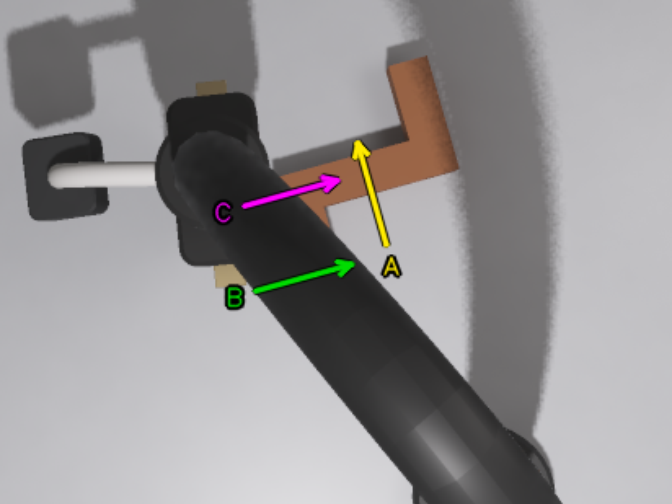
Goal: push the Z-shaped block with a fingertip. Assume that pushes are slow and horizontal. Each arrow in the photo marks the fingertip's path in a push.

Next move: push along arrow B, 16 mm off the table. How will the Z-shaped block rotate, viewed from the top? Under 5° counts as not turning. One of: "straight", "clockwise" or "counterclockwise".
counterclockwise
